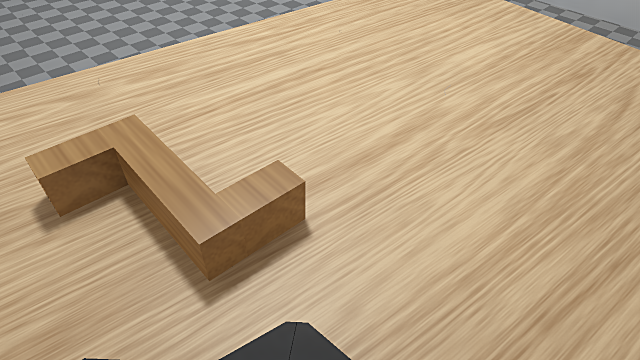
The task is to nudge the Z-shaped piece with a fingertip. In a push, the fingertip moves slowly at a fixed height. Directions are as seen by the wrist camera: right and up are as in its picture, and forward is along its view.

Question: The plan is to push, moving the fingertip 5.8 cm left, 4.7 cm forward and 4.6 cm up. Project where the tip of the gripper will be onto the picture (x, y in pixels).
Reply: (187, 206)

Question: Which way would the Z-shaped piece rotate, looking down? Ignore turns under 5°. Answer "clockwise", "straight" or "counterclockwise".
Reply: straight

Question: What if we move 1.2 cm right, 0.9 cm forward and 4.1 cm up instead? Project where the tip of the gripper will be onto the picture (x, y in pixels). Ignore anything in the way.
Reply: (326, 223)
